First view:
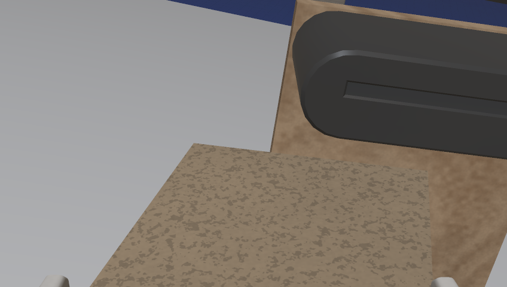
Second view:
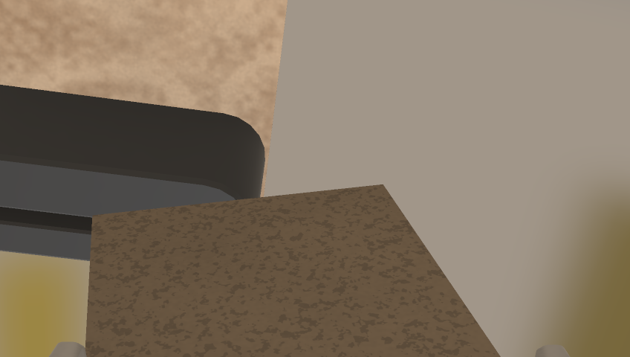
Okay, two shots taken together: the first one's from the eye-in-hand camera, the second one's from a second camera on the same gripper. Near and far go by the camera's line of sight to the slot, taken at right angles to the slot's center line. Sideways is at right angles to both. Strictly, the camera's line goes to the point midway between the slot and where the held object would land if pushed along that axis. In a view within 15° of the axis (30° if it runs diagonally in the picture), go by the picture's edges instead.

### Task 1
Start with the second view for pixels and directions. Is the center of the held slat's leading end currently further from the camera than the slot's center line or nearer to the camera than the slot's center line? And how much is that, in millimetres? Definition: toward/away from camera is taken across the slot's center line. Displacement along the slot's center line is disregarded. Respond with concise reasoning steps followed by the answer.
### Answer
The second view: leading end at (243, 205), slot at (69, 223)
The first view: leading end at (305, 161), slot at (459, 103)
Let g be the gap along the axis, d the offset away from the second view's camera, and s the offset to the right in the second view
s ≈ 26.0 mm
In the second view it looks -15.1 mm out along the axis: 0.58 g + 0.81 d - 0.13 s = -15.1
In the first view it looks -8.2 mm out along the axis: 0.5 g - 0.37 d - 0.78 s = -8.2
Solving: g = 8.8 mm, d = -20.8 mm
So: 20.8 mm nearer
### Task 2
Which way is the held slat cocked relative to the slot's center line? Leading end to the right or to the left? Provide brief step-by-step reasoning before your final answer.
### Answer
Leading end at (243, 205)
30 mm back along its center line: (279, 318)
If it were straight, that would be at (223, 321)
The difference has a component of 50.3 px to the right
At about 7.79 px/mm, that's 50.3 / 7.79 = 6.5 mm
Its tail end leans asin(6.5 / 30) = 13° that way, so its leading end points to the left
So: left
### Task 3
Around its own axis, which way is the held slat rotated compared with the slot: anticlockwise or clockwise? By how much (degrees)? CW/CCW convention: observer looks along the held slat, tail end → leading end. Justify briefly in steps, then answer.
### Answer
Across its leading end, its midline runs from (93, 221) to (382, 189)
Matched to the slot, that would run from (92, 204) to (380, 205)
So it's rolled about 7° anticlockwise
So: 7° anticlockwise
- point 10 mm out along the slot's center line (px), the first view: (475, 124)
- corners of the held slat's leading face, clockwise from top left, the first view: (194, 142), (427, 170), (426, 181), (194, 152)
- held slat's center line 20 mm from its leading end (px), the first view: (287, 215)
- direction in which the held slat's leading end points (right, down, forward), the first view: [0.23, -0.44, 0.87]
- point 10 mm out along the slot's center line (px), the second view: (51, 254)
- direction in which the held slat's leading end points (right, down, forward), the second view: [-0.23, -0.45, 0.86]
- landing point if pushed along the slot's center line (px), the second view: (248, 179)
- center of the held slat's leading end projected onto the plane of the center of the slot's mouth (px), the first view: (302, 141)
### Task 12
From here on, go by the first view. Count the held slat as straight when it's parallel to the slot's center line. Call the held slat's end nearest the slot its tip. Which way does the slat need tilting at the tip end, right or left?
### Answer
Left
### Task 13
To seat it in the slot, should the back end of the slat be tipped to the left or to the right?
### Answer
right
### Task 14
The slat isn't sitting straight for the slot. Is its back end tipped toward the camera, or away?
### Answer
Toward
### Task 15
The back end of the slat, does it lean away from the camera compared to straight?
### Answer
No
